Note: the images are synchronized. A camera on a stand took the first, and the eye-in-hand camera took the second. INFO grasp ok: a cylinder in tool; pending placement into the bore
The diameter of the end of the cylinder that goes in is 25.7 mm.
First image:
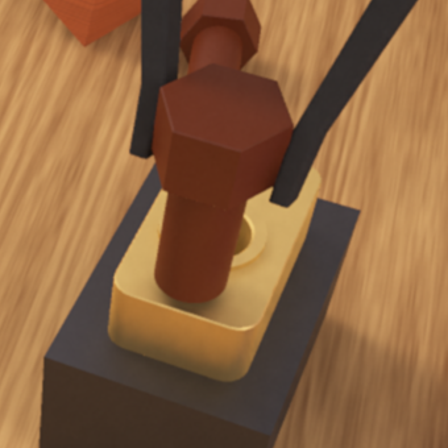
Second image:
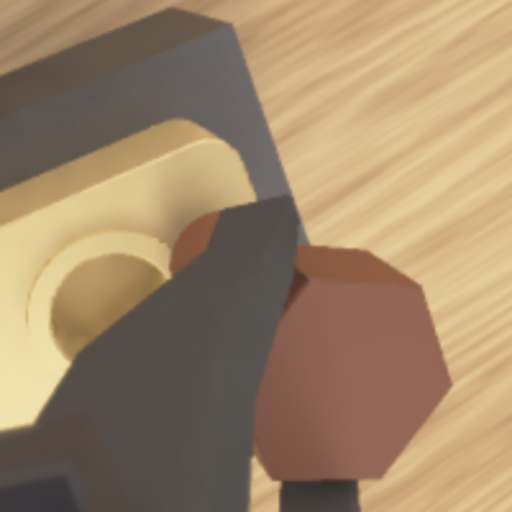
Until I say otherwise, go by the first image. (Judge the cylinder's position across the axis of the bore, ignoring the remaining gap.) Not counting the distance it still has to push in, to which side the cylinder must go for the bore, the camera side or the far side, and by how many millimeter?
To the far side, 26.9 mm.

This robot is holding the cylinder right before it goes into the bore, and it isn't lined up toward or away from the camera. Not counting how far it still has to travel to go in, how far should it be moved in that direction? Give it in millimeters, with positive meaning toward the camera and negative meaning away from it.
-26.9 mm

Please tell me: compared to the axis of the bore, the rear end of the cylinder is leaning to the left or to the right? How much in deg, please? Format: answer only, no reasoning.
Right, 1°

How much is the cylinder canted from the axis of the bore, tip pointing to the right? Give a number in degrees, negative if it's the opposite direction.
-1

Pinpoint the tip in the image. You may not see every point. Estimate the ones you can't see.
[190, 278]

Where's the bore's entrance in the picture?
[212, 229]

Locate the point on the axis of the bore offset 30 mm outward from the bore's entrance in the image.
[225, 165]

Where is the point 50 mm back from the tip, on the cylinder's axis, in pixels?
[213, 168]

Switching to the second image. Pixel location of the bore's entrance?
[115, 314]

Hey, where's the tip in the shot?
[221, 261]

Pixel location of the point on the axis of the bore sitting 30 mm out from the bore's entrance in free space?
[144, 363]

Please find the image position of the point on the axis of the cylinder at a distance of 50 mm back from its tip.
[296, 334]

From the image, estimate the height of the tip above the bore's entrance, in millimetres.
0.3 mm

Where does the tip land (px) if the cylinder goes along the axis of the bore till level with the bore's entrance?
[221, 261]

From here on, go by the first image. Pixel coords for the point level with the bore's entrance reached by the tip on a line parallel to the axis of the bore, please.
[189, 279]

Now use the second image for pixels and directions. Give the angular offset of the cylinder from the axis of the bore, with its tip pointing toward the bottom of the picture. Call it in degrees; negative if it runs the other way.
1

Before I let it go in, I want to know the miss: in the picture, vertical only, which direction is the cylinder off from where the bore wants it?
Up
